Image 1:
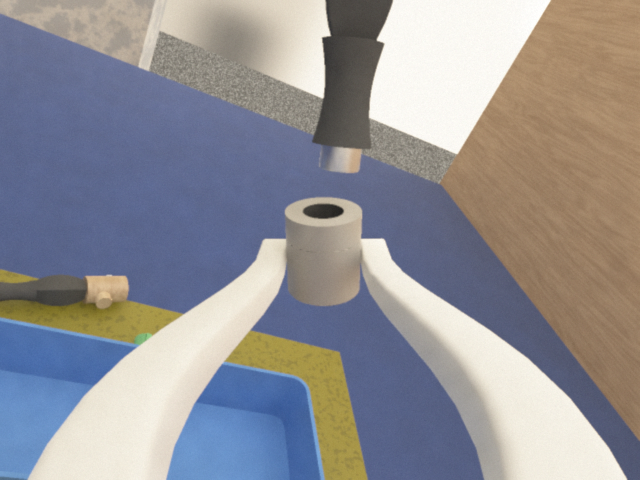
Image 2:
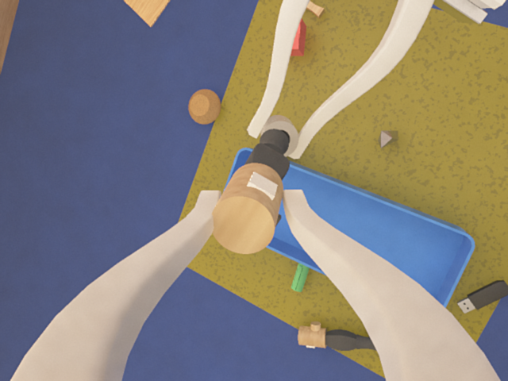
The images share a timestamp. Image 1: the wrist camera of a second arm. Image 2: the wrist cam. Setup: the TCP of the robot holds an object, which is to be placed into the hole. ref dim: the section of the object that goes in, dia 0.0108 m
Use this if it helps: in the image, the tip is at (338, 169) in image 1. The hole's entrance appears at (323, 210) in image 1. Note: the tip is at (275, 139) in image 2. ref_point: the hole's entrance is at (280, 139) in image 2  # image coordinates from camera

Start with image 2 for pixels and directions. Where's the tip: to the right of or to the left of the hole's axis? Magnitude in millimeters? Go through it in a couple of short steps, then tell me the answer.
Tip at (275, 139), hole at (280, 139)
Gap along the axis ≈ 12.0 mm
Pushed straight in, it lands at (274, 135)
Its miss has a component of 6.0 px left
Scale that way ≈ 1.75 px/mm
Offset = 6.0 / 1.75 = 3.4 mm
Answer: Left, 3.4 mm
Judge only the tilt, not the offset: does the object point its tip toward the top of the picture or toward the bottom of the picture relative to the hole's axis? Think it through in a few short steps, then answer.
Tip at (275, 139)
50 mm back along its center line: (262, 173)
If it were straight, that would be at (282, 163)
The difference has a component of 10.4 px toward the bottom of the picture
At about 2.28 px/mm, that's 10.4 / 2.28 = 4.6 mm
Its tail end leans asin(4.6 / 50) = 5° that way, so its tip points toward the top of the picture
Answer: Up
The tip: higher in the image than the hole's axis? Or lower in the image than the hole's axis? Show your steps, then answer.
Tip at (275, 139), hole at (280, 139)
Gap along the axis ≈ 12.0 mm
Pushed straight in, it lands at (274, 135)
Its miss has a component of 4.1 px toward the top of the picture
Scale that way ≈ 1.73 px/mm
Offset = 4.1 / 1.73 = 2.4 mm
Answer: Higher
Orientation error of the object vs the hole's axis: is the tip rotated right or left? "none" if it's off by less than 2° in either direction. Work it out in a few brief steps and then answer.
Tip at (275, 139)
50 mm back along its center line: (262, 173)
If it were straight, that would be at (282, 163)
The difference has a component of 20.2 px left
At about 2.37 px/mm, that's 20.2 / 2.37 = 8.5 mm
Its tail end leans asin(8.5 / 50) = 10° that way, so its tip points right
Answer: Right
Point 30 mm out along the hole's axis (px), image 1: (323, 100)
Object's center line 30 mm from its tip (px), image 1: (352, 49)
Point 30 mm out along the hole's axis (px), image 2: (284, 151)
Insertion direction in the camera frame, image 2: [0.01, -0.32, 0.95]
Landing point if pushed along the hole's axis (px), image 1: (338, 211)
